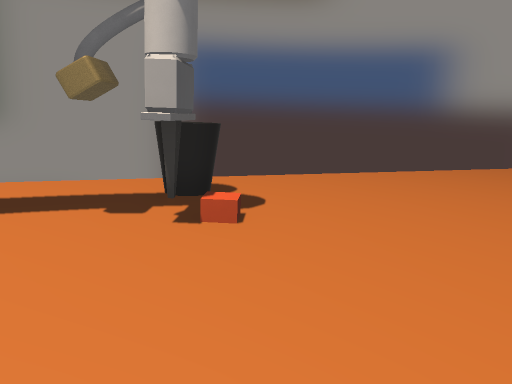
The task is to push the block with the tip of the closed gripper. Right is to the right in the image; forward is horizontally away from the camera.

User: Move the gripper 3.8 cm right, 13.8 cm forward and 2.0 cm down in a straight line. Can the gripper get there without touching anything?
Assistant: No.
